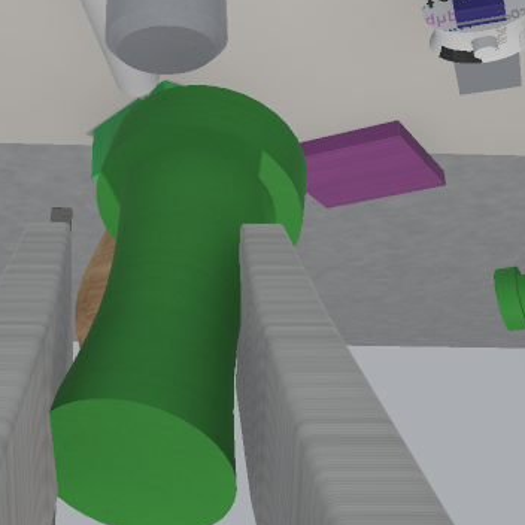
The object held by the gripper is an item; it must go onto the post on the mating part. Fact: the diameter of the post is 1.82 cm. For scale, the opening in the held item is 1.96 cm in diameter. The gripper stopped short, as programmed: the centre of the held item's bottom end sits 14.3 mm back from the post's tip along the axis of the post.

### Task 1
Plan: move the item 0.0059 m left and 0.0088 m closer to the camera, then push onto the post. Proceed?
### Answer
No. Swing the item's tail end 11° right and 28° farther from the camera, pivoting on its leading end. Then make that move, and guide it straight on.
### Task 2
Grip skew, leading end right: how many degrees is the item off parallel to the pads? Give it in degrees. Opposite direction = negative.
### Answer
12
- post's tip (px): (166, 51)
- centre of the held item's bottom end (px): (208, 165)
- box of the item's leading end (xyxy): [113, 84, 307, 239]
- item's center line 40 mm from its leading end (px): (150, 393)
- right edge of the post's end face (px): (215, 50)
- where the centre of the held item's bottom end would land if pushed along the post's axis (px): (206, 78)
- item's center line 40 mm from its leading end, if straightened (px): (215, 466)
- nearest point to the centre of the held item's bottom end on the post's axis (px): (166, 141)
